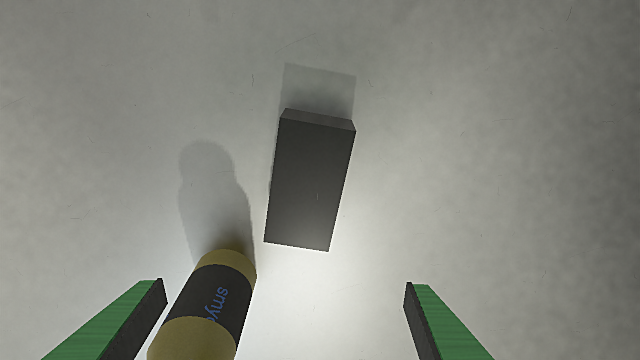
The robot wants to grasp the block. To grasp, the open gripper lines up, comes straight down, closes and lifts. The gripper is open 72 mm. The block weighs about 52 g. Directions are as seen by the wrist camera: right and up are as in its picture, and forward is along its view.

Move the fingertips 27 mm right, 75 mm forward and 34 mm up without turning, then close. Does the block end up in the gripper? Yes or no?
No

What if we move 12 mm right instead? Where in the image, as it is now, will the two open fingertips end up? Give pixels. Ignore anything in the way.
(206, 290) and (445, 294)

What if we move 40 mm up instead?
(165, 157) and (404, 160)

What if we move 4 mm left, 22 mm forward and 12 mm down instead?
(183, 300) and (377, 303)
